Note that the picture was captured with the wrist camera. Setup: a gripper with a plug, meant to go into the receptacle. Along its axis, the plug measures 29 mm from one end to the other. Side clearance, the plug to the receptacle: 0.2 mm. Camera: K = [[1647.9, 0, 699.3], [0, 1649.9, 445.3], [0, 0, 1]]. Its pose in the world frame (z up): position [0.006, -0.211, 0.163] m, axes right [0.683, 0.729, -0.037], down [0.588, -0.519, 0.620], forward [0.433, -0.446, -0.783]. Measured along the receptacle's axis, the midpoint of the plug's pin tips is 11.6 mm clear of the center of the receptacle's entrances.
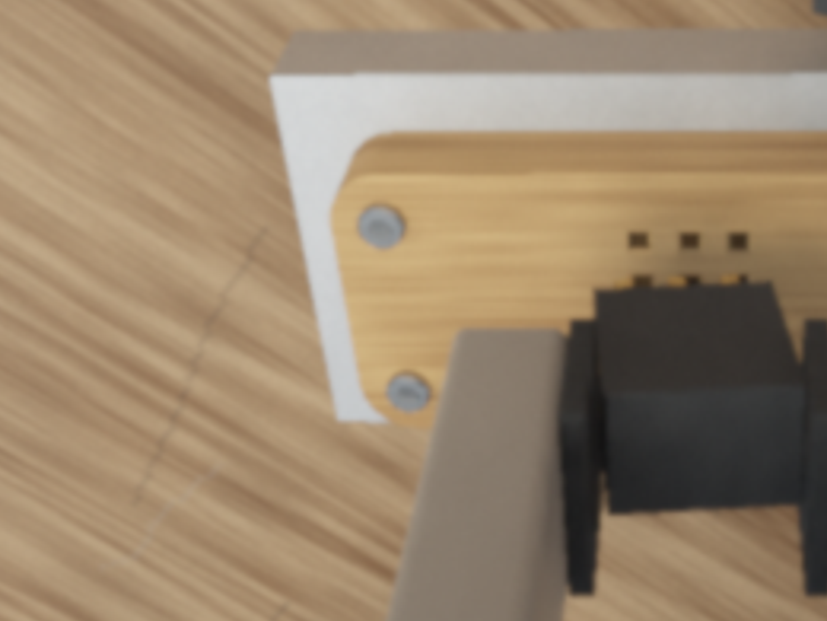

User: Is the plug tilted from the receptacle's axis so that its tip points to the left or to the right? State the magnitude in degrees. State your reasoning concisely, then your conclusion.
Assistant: Tip at [676, 309]
20 mm back along its center line: [695, 401]
If it were straight, that would be at [665, 438]
The difference has a component of 27.3 px to the right
At about 11.66 px/mm, that's 27.3 / 11.66 = 2.3 mm
Its rear end leans asin(2.3 / 20) = 7° that way, so its tip points to the left
=> left, 7°
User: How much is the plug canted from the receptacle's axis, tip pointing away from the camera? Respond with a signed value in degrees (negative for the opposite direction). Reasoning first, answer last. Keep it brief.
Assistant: If it were straight, the plug would be seen about 34° from end-on
It's seen about 24° from end-on
Its rear end leans 34 - 24 = 10° nearer to the camera, so its tip points further from the camera
=> +10
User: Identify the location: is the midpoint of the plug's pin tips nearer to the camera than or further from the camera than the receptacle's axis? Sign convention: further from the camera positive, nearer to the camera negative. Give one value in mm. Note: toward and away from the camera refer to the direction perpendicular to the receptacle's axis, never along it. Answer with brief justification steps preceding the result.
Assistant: Tip at [676, 309], receptacle at [690, 263]
Gap along the axis ≈ 11.6 mm
Pushed straight in, it lands at [681, 245]
Its miss has a component of 17.4 px nearer to the camera
Scale that way ≈ 8.41 px/mm
Offset = 17.4 / 8.41 = 2.1 mm
=> -2.1
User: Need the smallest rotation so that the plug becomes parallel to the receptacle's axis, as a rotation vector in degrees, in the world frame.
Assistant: [13, 2, 0]
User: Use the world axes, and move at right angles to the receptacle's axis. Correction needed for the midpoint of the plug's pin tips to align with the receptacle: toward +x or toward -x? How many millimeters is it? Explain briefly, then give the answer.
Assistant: Move to the right ≈ 1.0 mm, along [0.74, 0.68, 0.00]
Move further from the camera ≈ 2.1 mm, along [0.68, -0.74, 0.00]
x: 1.0 × 0.74 + 2.1 × 0.68 = 2.2 mm
=> +x, 2.2 mm
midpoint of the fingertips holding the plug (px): [699, 407]
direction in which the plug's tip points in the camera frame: [-0.10, -0.47, 0.88]
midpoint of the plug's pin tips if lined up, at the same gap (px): [685, 327]
